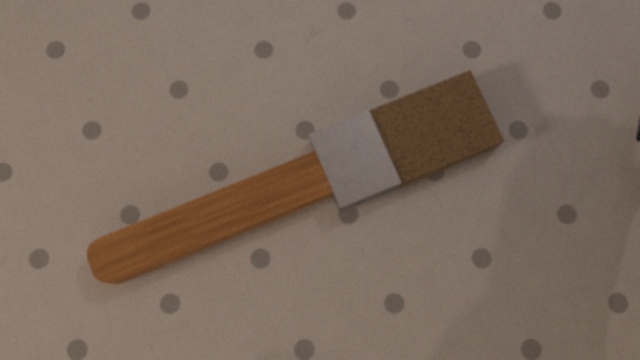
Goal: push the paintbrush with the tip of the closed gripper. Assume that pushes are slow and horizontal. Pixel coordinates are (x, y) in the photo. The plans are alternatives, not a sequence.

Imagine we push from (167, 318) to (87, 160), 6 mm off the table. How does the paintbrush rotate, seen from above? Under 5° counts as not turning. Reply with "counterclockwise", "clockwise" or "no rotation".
clockwise

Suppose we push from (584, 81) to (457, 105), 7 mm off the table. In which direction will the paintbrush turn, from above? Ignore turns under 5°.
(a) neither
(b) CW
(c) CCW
a

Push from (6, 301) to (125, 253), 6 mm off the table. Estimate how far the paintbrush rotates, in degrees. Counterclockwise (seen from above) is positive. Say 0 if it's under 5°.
0

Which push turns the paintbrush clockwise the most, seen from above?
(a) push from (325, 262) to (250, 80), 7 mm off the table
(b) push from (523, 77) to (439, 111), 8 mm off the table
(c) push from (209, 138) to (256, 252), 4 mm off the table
(a)

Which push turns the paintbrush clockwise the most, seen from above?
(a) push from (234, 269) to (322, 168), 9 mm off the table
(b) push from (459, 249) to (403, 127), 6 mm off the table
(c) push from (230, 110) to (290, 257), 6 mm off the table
(a)
